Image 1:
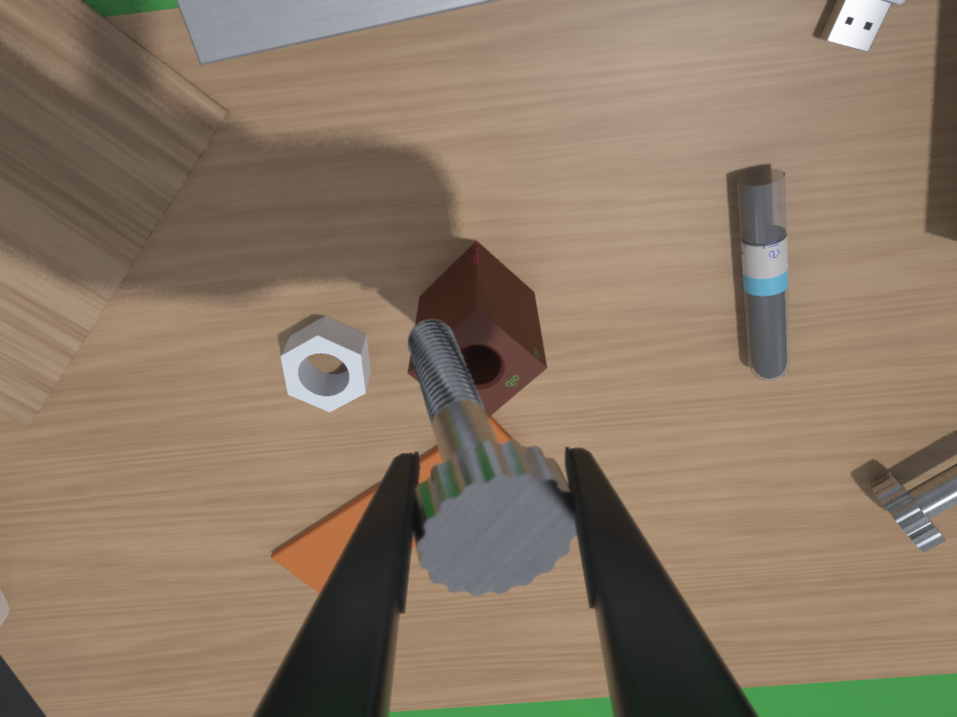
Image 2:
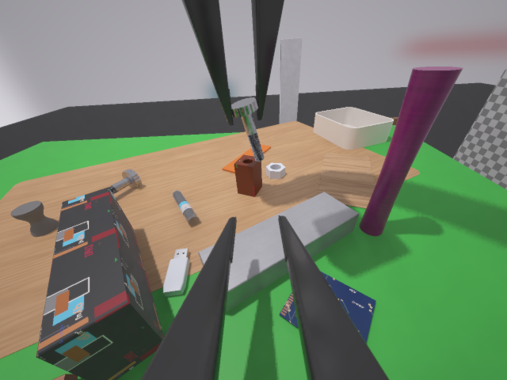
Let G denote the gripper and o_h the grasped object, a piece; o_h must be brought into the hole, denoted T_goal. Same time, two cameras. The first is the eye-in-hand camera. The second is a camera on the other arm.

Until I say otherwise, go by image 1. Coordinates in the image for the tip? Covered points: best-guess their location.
(430, 338)
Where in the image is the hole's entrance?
(477, 367)
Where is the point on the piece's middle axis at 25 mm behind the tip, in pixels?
(450, 395)
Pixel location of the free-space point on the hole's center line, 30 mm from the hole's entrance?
(478, 436)
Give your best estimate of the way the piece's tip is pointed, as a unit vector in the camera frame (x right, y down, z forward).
[-0.23, -0.52, 0.82]
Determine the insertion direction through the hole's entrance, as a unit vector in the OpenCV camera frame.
[0.00, -0.52, 0.85]
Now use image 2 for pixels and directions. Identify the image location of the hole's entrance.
(247, 160)
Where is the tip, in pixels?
(259, 159)
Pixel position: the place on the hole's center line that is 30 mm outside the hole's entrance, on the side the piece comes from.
(246, 138)
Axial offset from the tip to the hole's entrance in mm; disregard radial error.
5 mm
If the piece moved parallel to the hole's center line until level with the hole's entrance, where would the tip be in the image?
(260, 162)
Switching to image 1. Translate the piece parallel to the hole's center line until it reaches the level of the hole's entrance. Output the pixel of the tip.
(431, 328)
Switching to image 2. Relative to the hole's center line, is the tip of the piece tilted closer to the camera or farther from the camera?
farther
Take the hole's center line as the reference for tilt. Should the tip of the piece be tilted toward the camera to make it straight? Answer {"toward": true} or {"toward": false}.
{"toward": true}
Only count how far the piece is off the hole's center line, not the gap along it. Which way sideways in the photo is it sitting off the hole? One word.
right
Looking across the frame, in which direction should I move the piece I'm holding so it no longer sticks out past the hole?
To the left.
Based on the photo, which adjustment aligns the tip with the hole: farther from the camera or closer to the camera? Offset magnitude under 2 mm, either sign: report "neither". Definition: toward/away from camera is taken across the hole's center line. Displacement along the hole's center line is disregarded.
farther
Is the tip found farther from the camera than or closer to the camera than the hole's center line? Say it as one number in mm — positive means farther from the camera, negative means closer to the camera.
-8
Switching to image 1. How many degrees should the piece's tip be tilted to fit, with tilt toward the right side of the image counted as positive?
13°
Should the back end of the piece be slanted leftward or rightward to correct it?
It should be slanted leftward.
